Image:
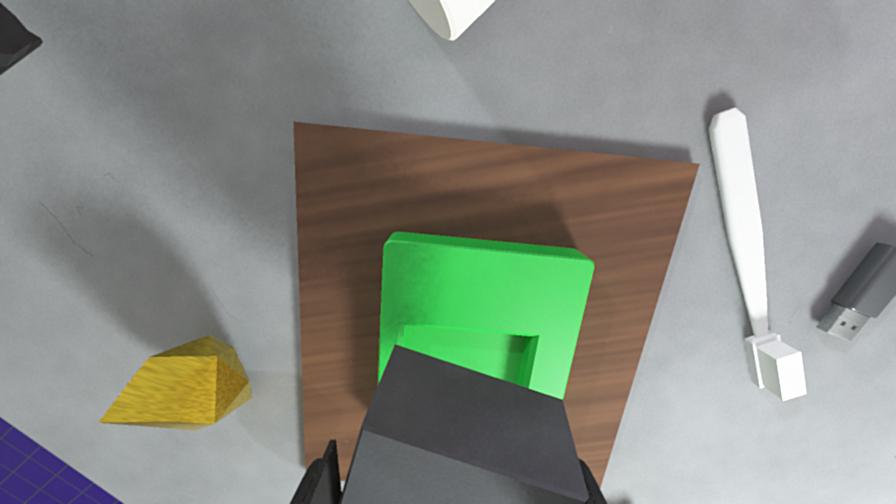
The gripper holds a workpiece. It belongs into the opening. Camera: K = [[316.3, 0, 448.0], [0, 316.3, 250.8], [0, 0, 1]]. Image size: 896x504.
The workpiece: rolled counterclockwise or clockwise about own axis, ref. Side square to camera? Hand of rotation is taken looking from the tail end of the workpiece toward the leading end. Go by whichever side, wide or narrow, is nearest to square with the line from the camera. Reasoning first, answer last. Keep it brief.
Across its leading end, its midline runs from (379, 403) to (525, 450)
Square to the camera, that would run from (377, 415) to (530, 439)
So it's rolled about 13° clockwise
Answer: Clockwise

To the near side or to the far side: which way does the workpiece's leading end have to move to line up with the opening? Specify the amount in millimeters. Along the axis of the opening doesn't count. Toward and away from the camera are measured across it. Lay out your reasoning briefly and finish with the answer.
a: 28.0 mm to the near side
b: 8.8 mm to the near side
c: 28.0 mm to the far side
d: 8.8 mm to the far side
Leading end at (452, 426), opening at (461, 387)
Gap along the axis ≈ 27.6 mm
Pushed straight in, it lands at (451, 369)
Its miss has a component of 19.1 px to the near side
Scale that way ≈ 2.17 px/mm
Offset = 19.1 / 2.17 = 8.8 mm
Answer: d

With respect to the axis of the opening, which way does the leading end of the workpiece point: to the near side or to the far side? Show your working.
If it were straight, the workpiece would be seen about 45° from end-on
It's seen about 52° from end-on
Its tail end leans 52 - 45 = 7° to the far side, so its leading end points to the near side
Answer: Near side

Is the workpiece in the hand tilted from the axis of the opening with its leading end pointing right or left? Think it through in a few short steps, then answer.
Leading end at (452, 426)
20 mm back along its center line: (444, 499)
If it were straight, that would be at (453, 493)
The difference has a component of 9.3 px left
At about 4.1 px/mm, that's 9.3 / 4.1 = 2.3 mm
Its tail end leans asin(2.3 / 20) = 7° that way, so its leading end points right
Answer: Right

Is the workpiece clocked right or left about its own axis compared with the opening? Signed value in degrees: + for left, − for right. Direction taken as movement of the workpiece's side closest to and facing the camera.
-12

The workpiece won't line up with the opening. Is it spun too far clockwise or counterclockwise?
It's spun 12° too far clockwise.
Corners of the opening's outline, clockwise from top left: (403, 327), (533, 339), (513, 441), (396, 432)
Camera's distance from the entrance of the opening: 13.6 cm
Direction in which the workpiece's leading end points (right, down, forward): [0.11, -0.38, 0.92]
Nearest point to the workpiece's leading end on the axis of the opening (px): (465, 449)
